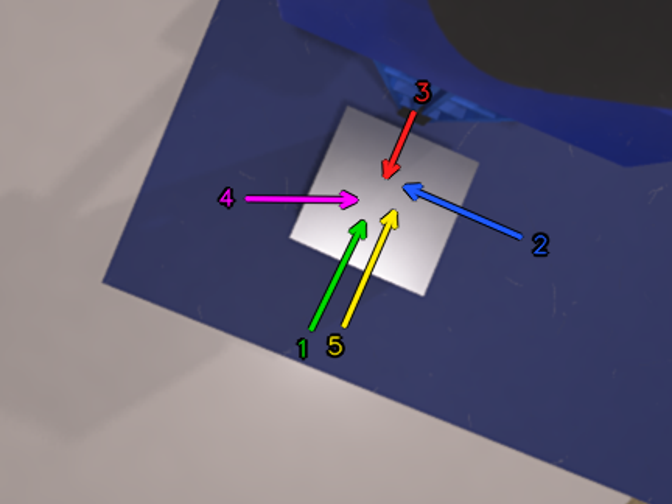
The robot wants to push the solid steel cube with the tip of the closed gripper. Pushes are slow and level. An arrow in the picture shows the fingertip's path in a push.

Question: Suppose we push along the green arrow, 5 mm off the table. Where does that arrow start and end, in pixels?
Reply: From (311, 328) to (362, 223)

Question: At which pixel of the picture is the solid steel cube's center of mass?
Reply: (378, 200)

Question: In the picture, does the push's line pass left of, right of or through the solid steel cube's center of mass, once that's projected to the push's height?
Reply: Through it

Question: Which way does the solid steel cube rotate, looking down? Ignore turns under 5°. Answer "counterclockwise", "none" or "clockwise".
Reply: none
